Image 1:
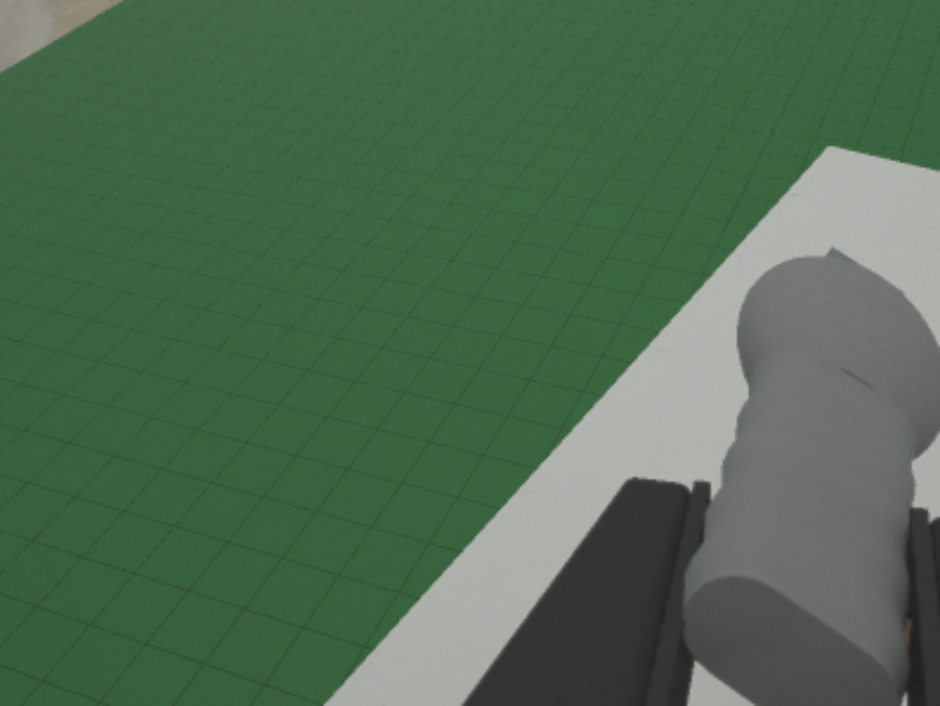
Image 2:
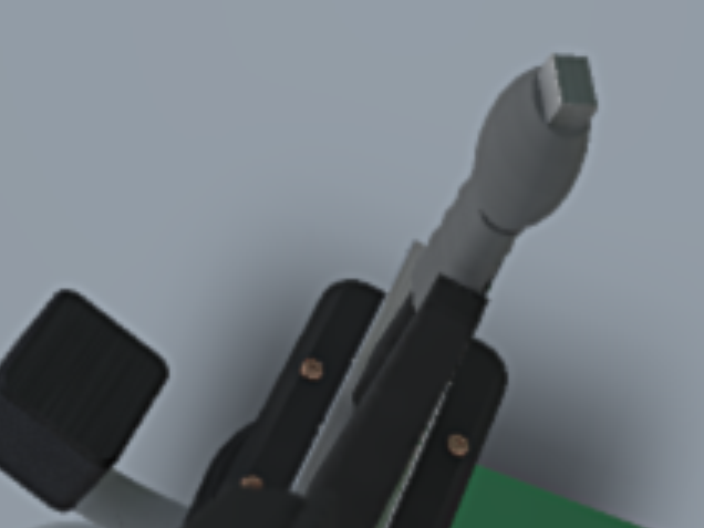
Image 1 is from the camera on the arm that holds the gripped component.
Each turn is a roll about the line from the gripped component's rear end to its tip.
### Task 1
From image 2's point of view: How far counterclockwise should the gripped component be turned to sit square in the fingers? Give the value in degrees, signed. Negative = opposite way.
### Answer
-29.2

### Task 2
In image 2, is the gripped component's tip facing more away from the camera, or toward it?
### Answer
Toward

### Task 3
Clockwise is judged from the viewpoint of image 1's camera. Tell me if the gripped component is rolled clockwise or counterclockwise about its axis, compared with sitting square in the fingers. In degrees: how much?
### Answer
29.2° clockwise
